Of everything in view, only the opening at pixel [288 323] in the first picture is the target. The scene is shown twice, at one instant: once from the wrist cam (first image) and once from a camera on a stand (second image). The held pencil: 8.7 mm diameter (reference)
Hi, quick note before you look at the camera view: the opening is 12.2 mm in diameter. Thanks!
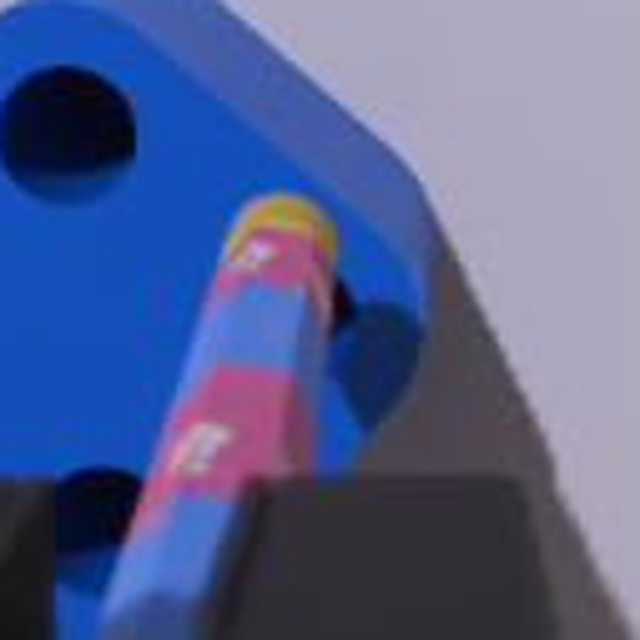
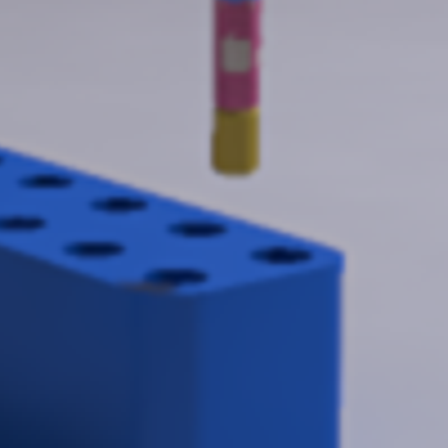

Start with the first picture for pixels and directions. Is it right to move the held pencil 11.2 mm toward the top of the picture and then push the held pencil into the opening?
No. That move goes the wrong way. Shift the held pencil 11.2 mm toward the bottom of the picture. Then guide it straight in.
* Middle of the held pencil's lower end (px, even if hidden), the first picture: (283, 245)
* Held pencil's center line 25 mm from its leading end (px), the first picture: (267, 315)
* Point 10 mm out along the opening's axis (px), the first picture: (280, 351)
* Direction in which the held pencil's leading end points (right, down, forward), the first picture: [-0.05, -0.16, 0.99]
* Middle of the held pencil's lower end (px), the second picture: (235, 171)
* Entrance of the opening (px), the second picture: (175, 276)
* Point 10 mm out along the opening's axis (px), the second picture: (175, 223)
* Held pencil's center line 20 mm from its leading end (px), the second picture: (236, 63)
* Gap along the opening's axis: 20.5 mm
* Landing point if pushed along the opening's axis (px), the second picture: (234, 281)
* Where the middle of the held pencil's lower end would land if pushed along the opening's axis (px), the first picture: (300, 197)
